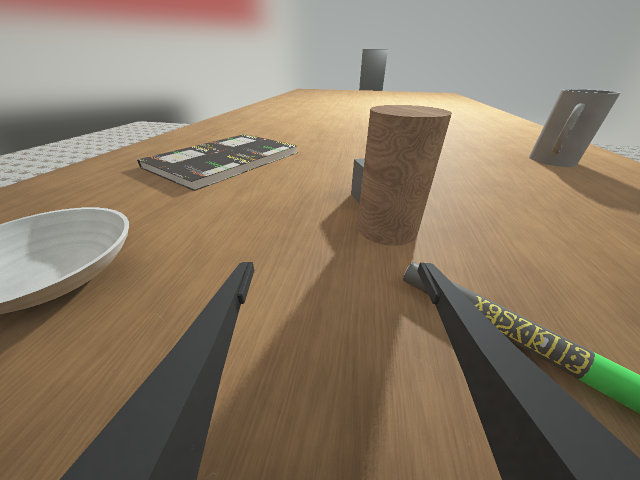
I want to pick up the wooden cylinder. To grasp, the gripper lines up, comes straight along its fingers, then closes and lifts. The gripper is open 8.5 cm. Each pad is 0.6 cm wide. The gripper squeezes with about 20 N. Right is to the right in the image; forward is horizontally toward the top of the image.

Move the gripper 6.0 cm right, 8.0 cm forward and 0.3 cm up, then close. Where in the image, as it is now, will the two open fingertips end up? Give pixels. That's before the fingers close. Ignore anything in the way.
(353, 194) and (463, 195)

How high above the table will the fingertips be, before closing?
5.1 cm

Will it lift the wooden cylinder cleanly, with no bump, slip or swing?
No.

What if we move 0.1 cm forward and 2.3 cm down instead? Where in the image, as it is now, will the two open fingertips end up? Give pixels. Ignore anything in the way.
(259, 295) and (408, 295)

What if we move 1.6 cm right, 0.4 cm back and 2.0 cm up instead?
(280, 237) and (465, 238)

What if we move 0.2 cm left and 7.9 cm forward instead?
(273, 197) and (383, 198)

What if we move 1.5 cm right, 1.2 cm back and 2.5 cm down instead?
(283, 315) and (441, 316)

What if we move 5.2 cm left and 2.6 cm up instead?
(129, 220) and (317, 221)

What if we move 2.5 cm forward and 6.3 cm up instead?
(246, 124) and (433, 126)

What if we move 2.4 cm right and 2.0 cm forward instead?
(302, 243) and (448, 244)
